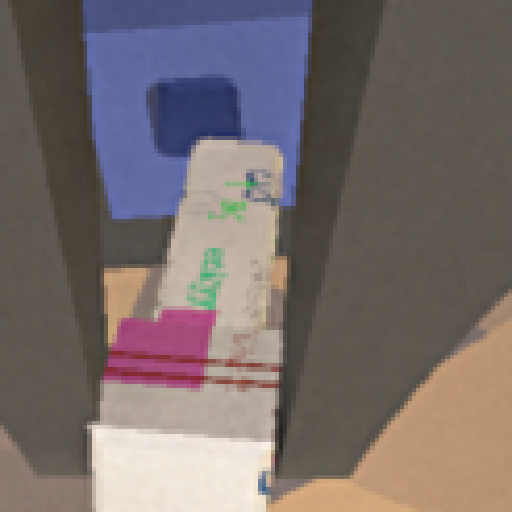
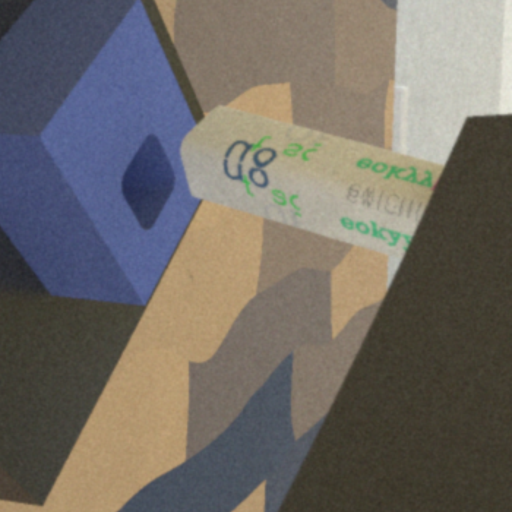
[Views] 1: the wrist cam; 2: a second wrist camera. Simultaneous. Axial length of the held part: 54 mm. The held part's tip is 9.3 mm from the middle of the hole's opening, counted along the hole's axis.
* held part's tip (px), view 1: (236, 183)
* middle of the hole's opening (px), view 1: (195, 118)
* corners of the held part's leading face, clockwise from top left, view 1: (192, 137), (284, 145), (277, 226), (190, 218)
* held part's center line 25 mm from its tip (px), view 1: (214, 307)
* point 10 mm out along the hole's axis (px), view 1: (192, 173)
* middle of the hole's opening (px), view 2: (149, 182)
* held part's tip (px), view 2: (208, 151)
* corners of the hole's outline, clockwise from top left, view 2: (152, 126), (178, 180), (147, 237), (116, 184)
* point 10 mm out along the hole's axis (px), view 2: (217, 188)
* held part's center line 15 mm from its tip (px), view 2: (308, 179)
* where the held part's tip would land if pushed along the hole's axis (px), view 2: (144, 146)
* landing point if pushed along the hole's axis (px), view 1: (237, 131)

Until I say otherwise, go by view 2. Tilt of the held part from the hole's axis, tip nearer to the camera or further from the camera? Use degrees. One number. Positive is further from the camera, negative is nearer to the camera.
+5

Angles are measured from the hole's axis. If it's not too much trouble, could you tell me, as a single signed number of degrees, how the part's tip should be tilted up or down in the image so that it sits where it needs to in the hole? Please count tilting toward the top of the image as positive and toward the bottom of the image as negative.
-10°

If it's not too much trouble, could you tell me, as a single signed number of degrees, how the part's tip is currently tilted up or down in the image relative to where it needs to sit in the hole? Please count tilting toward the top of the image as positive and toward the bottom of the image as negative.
+10°

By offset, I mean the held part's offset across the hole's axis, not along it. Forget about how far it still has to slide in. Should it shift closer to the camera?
No

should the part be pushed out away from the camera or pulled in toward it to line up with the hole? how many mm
pushed out away from the camera, 2.0 mm

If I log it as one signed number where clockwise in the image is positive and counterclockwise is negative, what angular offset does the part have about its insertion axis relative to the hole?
8°

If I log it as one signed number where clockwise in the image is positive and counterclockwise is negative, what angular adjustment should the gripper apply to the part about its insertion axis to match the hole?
-8°

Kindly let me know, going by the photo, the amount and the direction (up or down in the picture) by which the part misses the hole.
Up, 4.8 mm

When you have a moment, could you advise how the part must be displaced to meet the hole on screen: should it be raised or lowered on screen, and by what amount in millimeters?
Lowered, 4.8 mm
